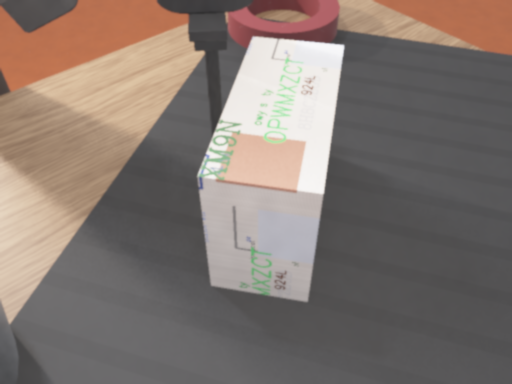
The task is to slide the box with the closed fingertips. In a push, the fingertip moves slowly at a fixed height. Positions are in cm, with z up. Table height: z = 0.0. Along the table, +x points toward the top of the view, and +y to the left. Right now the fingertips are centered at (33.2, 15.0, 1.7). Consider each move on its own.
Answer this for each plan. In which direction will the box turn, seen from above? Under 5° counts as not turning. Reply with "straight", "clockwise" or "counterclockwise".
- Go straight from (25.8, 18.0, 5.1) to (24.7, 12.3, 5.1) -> counterclockwise
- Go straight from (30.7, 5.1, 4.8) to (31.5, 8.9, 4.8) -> counterclockwise
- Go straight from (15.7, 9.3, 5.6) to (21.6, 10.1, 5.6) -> straight
